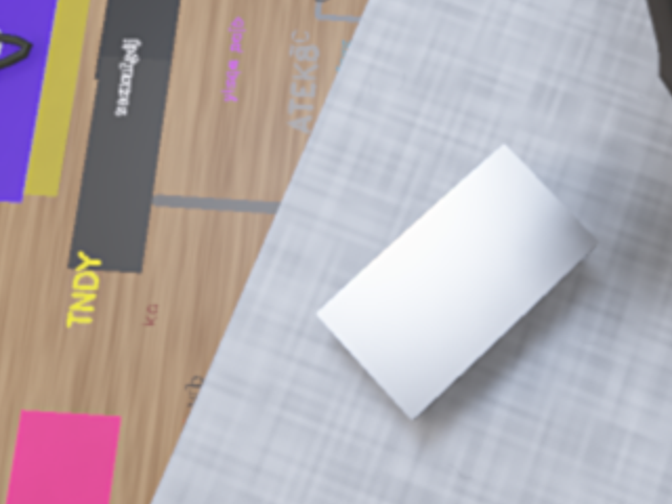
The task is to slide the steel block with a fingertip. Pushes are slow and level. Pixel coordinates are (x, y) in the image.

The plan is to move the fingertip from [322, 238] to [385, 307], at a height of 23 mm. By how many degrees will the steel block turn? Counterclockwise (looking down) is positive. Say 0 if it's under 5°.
20
